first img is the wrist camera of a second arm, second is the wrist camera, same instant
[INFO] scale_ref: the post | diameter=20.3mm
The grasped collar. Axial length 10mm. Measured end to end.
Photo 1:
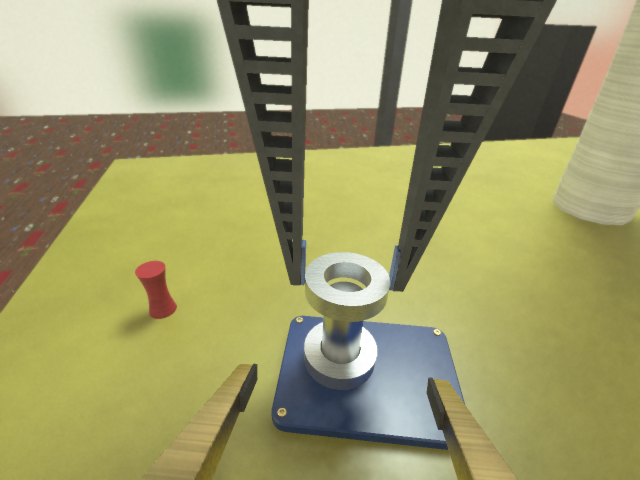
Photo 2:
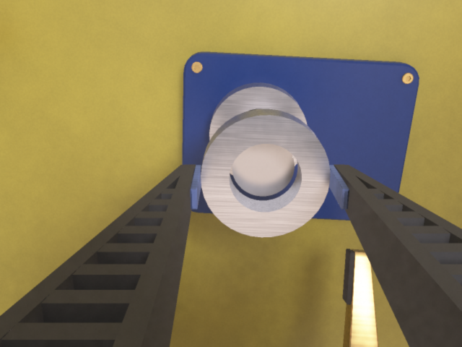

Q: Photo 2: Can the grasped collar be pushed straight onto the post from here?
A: Yes. It's lined up and straight, so push it straight on.
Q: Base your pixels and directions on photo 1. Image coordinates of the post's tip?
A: (345, 295)
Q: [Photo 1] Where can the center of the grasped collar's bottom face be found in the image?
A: (345, 291)
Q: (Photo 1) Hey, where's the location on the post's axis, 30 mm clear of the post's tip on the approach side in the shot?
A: (350, 243)
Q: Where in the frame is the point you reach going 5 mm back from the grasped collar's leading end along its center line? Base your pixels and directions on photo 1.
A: (346, 283)
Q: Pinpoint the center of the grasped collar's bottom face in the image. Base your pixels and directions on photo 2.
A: (263, 168)
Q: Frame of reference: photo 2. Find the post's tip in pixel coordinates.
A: (263, 167)
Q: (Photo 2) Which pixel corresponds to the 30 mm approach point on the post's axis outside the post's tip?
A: (268, 205)
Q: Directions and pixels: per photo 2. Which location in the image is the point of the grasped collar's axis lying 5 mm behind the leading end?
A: (264, 173)
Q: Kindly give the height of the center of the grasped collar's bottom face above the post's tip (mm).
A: 2.0
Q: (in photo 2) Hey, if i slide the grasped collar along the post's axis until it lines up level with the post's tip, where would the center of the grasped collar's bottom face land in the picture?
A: (263, 166)
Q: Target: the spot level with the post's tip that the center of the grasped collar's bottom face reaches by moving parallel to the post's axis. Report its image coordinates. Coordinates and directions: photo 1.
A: (345, 295)
